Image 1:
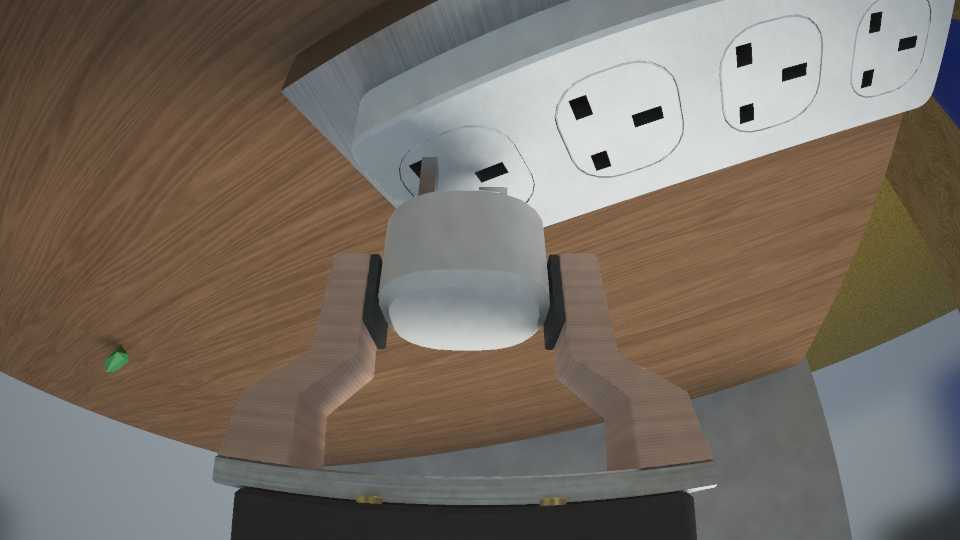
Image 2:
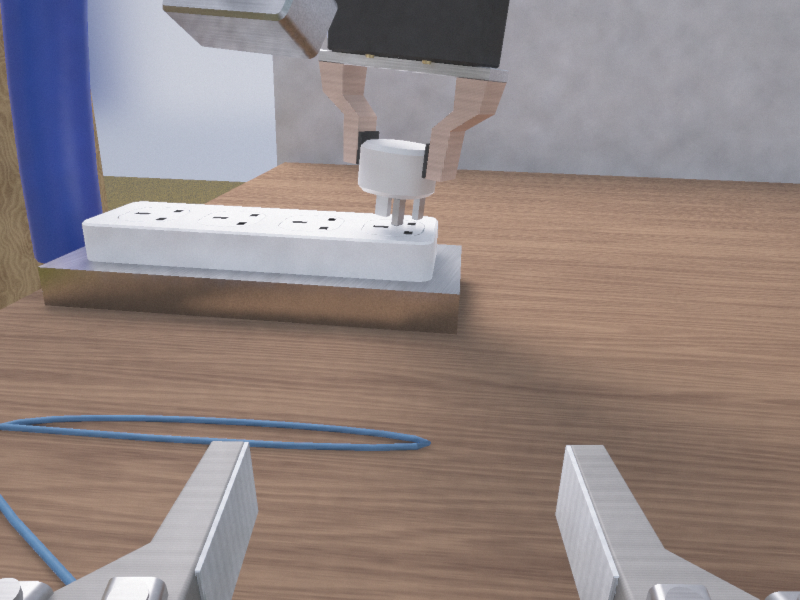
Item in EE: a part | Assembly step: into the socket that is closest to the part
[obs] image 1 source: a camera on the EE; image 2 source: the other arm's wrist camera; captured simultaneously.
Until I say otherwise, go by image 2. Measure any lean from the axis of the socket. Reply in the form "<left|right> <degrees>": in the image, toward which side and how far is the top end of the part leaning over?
right 4
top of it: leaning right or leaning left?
right
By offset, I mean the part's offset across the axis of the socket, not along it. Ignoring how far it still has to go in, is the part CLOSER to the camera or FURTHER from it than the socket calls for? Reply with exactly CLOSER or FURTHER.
CLOSER
